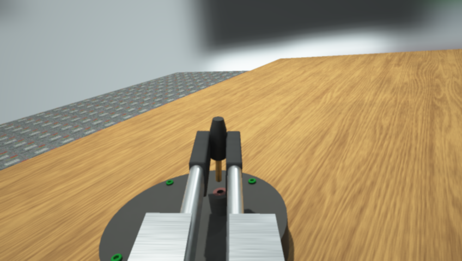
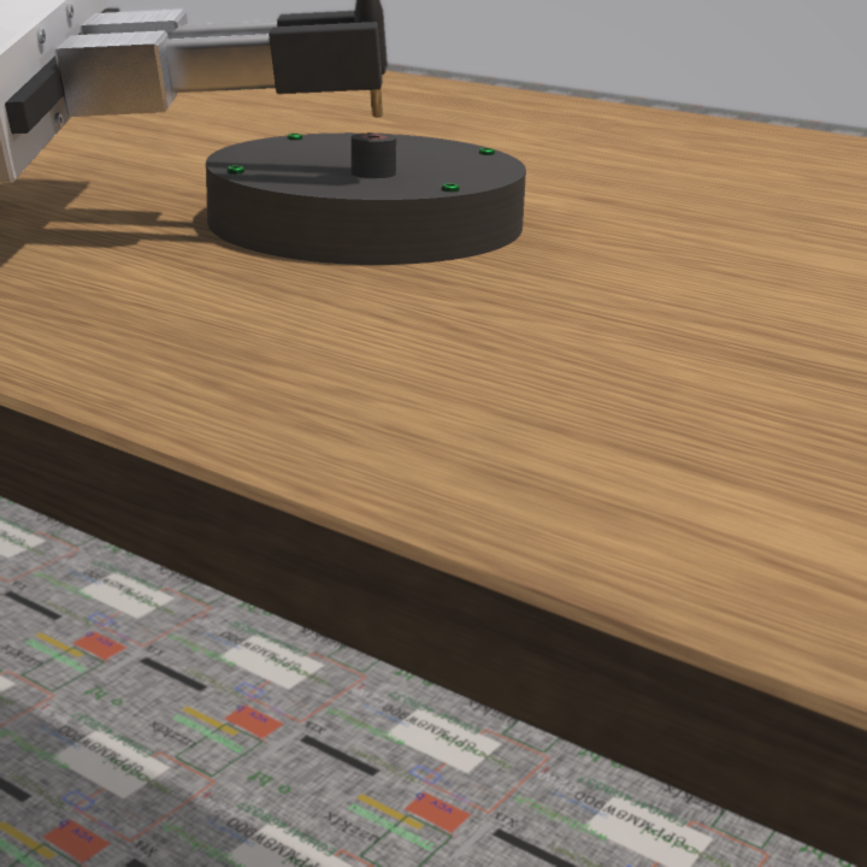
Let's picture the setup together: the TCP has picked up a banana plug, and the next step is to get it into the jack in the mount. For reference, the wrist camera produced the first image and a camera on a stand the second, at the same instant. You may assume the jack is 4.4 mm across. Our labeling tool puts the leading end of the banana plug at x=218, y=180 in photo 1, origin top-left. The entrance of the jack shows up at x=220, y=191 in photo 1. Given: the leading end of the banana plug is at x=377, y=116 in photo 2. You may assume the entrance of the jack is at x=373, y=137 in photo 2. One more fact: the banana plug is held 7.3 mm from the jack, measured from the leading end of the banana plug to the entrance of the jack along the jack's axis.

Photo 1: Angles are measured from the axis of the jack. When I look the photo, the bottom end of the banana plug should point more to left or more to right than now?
right
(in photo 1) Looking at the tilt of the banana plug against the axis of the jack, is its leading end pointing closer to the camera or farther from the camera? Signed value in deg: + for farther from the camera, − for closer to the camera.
+6.0
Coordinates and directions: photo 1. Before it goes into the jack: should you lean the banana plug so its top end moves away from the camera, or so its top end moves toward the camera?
away
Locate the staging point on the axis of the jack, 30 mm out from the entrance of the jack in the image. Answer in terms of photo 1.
x=213, y=149
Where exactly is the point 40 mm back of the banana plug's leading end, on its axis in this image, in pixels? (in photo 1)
x=218, y=124
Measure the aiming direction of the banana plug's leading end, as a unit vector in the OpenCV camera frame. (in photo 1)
[-0.01, 0.91, 0.42]
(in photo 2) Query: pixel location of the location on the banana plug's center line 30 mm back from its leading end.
x=370, y=30
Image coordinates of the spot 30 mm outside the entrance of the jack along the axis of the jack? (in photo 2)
x=375, y=49
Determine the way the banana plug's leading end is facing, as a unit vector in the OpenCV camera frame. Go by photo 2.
[0.06, 0.87, 0.50]
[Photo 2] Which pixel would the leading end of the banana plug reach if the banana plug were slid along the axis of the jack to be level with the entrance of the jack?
x=377, y=137
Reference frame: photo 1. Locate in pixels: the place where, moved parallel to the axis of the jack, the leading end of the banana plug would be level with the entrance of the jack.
x=220, y=190
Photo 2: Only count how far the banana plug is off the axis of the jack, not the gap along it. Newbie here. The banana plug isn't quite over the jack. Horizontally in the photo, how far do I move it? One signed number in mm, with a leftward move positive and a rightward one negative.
+1.3 mm
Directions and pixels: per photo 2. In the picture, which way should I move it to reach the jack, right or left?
left
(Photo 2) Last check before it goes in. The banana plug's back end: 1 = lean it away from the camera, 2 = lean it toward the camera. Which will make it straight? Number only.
1
